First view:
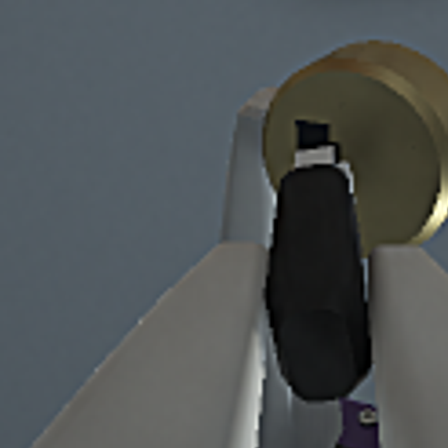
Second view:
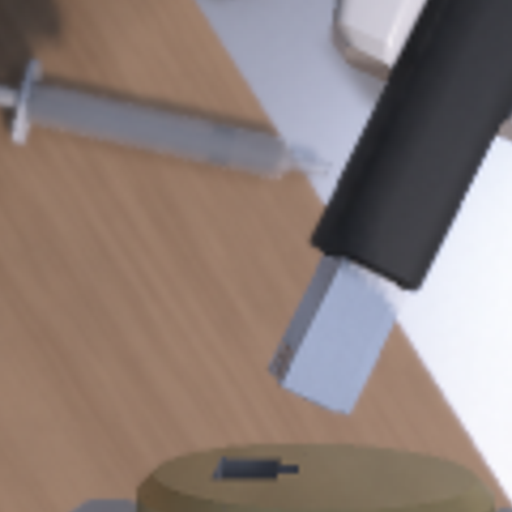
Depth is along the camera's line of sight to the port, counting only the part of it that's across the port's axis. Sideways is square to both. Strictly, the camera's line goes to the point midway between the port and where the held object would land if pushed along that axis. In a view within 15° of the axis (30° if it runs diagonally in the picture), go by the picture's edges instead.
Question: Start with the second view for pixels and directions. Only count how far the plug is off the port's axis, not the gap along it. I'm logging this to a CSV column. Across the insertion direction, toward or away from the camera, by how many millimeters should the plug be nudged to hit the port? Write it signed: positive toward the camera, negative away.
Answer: -1.2

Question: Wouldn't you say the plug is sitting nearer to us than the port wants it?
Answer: Yes

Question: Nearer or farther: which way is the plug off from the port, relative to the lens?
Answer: Nearer

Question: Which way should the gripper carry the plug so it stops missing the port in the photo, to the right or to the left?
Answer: It should carry it to the left.

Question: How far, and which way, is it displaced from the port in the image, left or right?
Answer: 5.7 mm right

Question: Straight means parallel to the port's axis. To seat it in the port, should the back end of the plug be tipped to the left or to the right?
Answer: left

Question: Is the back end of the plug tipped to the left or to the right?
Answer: right
